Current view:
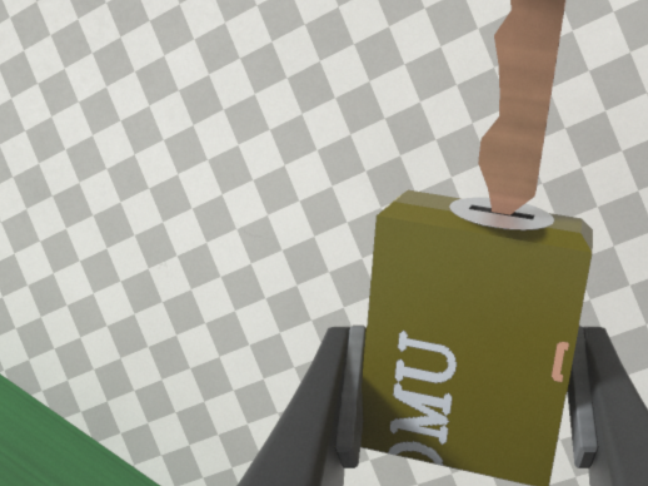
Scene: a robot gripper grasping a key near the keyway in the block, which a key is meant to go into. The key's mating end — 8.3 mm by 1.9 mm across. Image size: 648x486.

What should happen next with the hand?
It's lined up and straight, so guide it straight in.
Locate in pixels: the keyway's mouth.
(501, 212)
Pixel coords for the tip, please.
(501, 211)
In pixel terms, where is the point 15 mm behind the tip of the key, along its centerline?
(517, 100)
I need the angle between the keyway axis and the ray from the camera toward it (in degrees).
74
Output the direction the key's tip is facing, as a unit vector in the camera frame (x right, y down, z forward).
[-0.12, 0.95, 0.28]
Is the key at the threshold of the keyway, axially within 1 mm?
Yes
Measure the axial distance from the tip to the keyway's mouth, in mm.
0
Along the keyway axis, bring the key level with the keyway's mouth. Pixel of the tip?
(501, 212)
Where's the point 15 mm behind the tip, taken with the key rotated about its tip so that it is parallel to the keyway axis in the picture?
(517, 100)
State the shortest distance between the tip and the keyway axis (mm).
0
